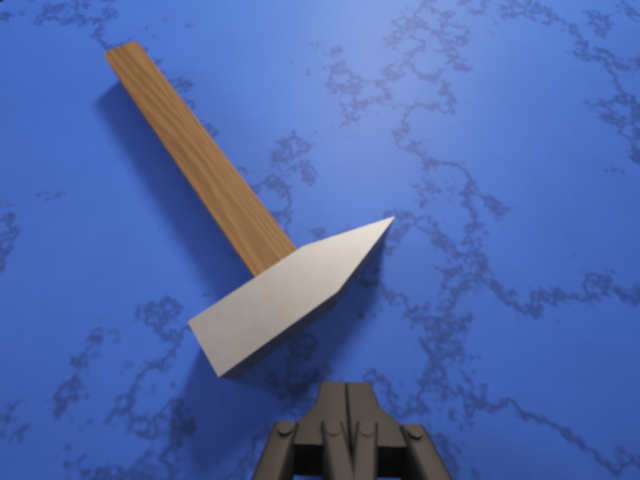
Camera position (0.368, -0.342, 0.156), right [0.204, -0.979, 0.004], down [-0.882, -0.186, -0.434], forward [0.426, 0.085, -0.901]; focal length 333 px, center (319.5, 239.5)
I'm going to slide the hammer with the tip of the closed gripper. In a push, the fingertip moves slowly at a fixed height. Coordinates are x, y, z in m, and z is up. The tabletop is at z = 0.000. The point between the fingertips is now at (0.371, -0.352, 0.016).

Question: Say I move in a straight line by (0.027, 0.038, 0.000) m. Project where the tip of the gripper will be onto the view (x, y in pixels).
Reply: (267, 307)

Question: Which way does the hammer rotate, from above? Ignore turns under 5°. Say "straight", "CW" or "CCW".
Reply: CW

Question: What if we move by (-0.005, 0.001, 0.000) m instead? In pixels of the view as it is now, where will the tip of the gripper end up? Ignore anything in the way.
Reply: (339, 409)

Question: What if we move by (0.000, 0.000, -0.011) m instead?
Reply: (342, 397)
